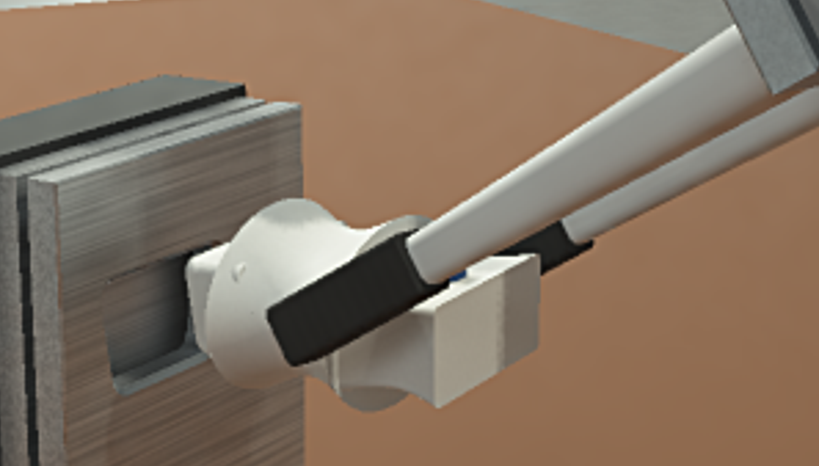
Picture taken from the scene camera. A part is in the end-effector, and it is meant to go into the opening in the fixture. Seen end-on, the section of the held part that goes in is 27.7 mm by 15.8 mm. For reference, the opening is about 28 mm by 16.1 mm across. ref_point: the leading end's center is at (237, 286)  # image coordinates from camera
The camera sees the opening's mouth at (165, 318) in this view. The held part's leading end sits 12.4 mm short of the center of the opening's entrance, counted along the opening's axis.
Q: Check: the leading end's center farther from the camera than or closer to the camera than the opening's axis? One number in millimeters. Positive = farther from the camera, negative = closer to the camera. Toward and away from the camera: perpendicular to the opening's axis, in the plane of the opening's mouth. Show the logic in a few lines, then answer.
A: Leading end at (237, 286), opening at (165, 318)
Gap along the axis ≈ 12.4 mm
Pushed straight in, it lands at (165, 274)
Its miss has a component of 7.3 px closer to the camera
Scale that way ≈ 3.98 px/mm
Offset = 7.3 / 3.98 = 1.8 mm
=> -1.8
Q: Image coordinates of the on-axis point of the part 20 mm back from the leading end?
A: (358, 307)
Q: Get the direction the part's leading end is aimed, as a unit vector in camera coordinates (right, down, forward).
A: [-0.84, -0.15, 0.52]
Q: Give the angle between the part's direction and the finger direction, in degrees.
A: 33
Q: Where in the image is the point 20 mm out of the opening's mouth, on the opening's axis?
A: (281, 339)
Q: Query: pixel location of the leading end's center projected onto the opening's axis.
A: (236, 330)
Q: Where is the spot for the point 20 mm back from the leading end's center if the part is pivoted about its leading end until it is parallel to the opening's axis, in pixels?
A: (358, 307)
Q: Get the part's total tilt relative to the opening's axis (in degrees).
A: 0
